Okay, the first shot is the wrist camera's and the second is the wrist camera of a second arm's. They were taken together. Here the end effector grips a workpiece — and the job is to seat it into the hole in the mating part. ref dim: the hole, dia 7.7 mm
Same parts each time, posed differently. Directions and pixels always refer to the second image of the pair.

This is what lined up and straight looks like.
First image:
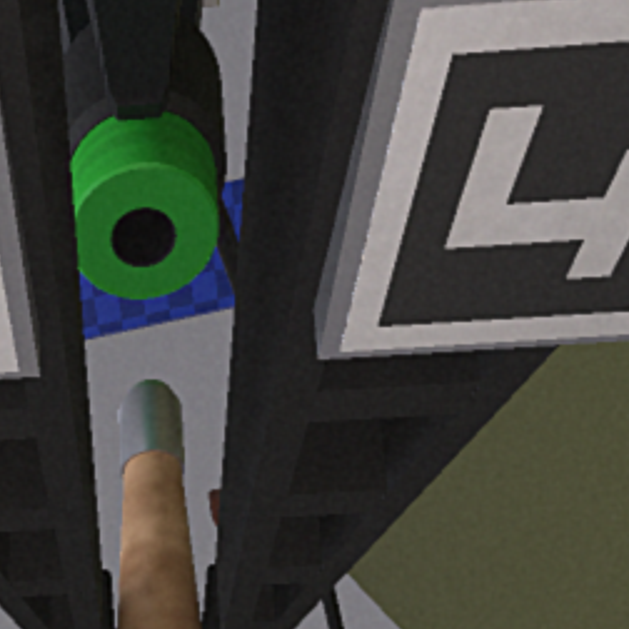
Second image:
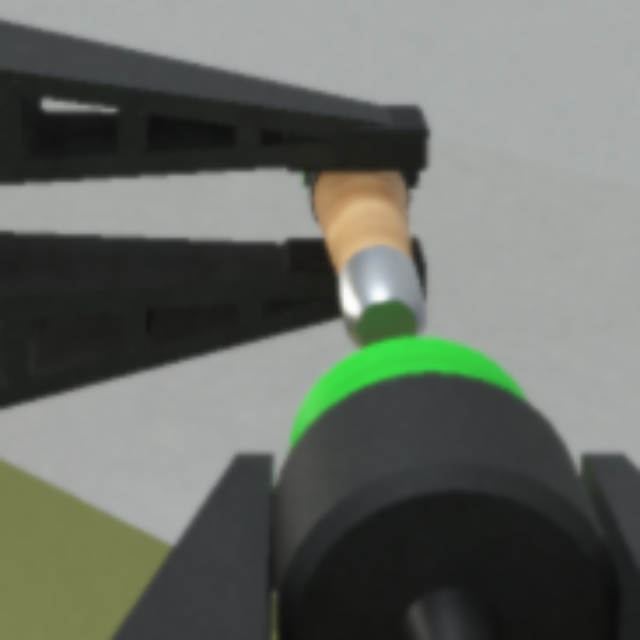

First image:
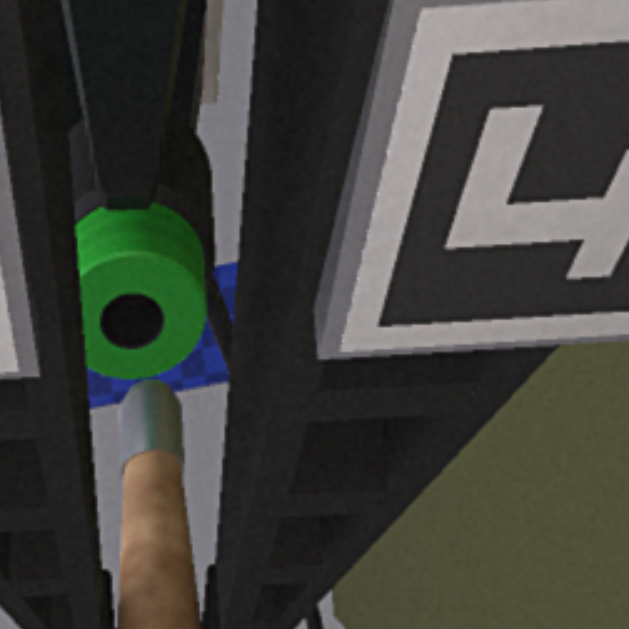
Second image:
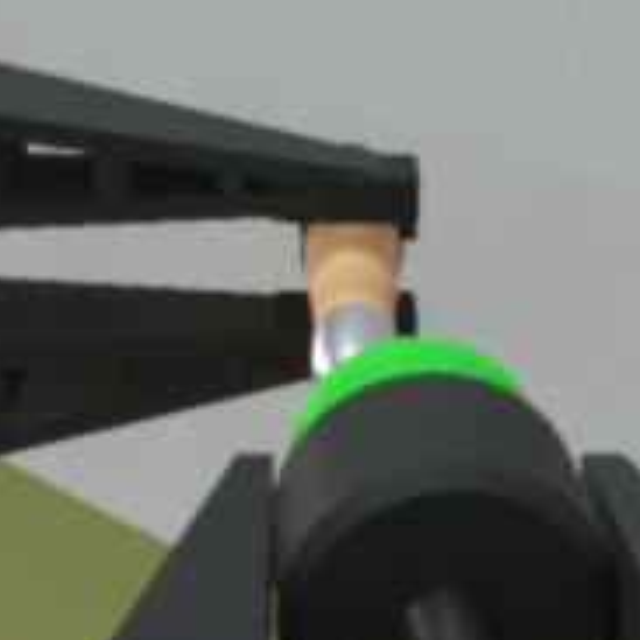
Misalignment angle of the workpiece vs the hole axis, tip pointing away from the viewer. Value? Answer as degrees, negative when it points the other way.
-1.6

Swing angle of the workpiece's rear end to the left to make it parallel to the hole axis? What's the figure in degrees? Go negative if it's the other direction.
+2.9
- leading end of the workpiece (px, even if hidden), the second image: (356, 389)
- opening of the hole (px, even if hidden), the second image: (413, 451)
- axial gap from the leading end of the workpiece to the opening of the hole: 1.52 cm
